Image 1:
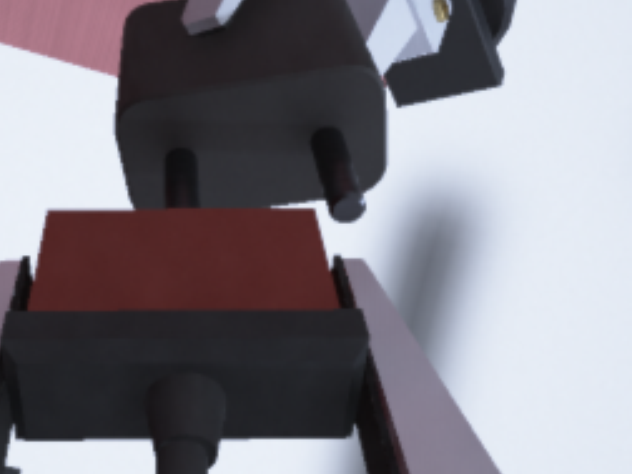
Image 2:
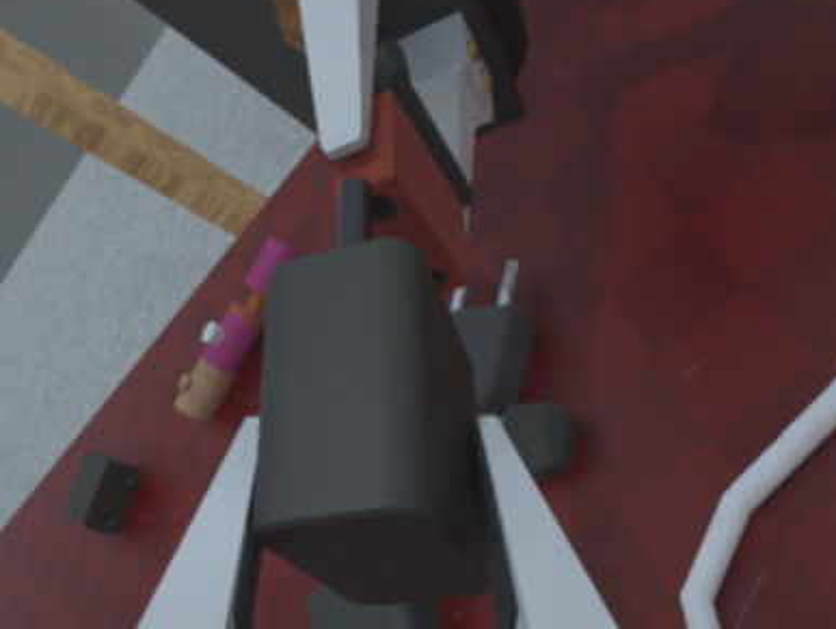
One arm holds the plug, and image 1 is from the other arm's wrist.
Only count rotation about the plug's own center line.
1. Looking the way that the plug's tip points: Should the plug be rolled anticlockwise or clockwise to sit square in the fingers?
clockwise

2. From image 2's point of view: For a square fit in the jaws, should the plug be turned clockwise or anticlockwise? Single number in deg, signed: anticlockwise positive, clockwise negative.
-20
